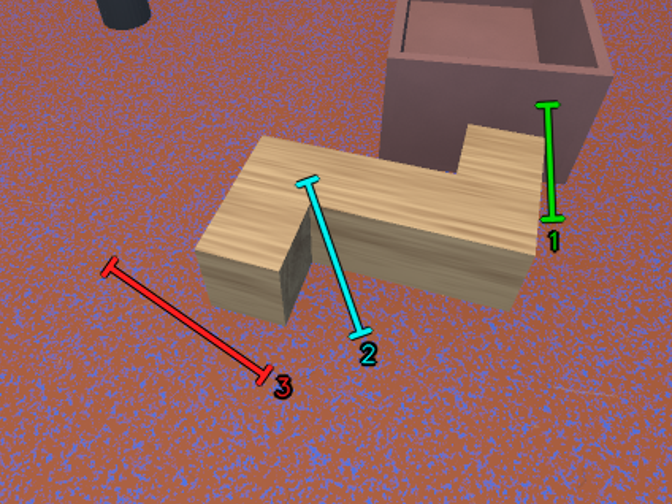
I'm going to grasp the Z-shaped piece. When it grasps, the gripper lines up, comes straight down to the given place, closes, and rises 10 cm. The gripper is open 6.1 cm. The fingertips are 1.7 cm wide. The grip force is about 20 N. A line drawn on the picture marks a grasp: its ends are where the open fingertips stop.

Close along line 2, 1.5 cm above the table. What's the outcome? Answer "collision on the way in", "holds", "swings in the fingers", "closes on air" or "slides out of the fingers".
collision on the way in
